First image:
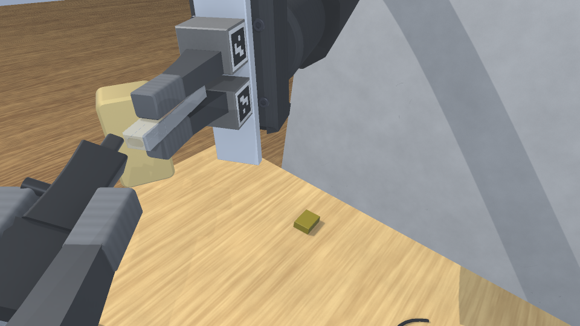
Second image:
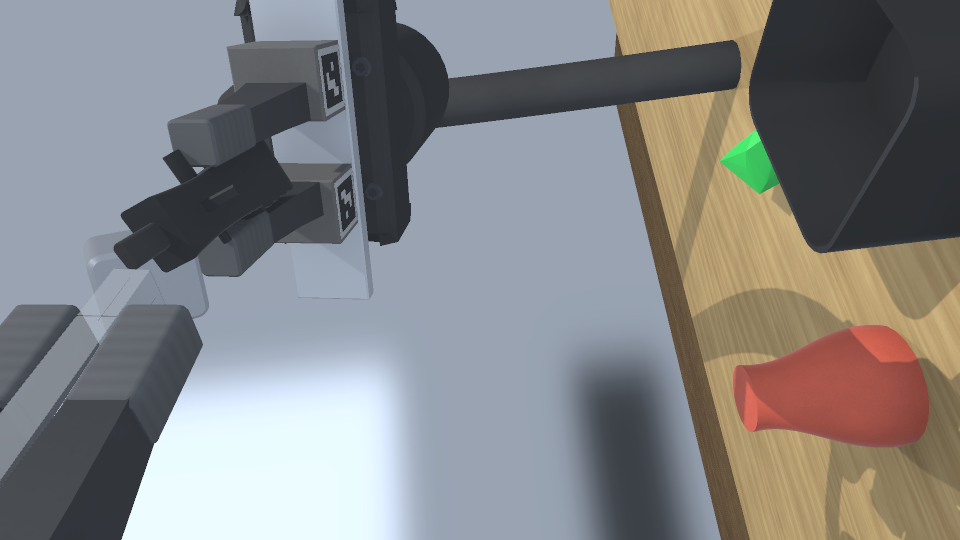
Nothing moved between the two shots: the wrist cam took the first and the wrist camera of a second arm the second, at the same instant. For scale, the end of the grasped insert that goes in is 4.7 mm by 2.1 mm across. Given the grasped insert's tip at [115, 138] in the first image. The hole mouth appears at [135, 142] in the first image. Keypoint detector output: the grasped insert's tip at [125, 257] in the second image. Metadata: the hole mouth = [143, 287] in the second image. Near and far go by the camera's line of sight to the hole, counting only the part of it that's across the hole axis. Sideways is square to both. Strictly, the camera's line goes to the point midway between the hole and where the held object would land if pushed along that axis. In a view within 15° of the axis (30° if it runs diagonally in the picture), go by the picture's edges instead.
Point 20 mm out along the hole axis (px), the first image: [87, 185]
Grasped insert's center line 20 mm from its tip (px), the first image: [83, 187]
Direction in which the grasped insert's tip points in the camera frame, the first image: [0.01, -0.63, 0.78]
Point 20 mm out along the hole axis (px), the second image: [197, 210]
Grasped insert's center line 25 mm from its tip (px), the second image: [209, 203]
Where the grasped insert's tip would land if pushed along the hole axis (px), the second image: [112, 274]
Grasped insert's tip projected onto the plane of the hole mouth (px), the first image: [124, 131]
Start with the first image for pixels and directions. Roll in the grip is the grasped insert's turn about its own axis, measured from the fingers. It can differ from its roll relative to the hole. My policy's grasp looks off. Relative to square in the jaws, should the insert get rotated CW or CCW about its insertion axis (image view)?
CCW
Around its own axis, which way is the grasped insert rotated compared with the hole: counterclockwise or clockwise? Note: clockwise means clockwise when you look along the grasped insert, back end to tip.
Clockwise
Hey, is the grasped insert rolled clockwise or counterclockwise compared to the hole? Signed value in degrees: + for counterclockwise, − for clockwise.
-29
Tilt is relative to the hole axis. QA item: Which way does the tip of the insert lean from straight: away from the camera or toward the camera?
The tip leans 10° away from the camera.
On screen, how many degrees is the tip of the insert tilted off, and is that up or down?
12°, up
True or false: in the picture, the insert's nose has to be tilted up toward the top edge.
False
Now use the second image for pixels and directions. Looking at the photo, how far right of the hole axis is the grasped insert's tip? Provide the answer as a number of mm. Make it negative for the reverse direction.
-4
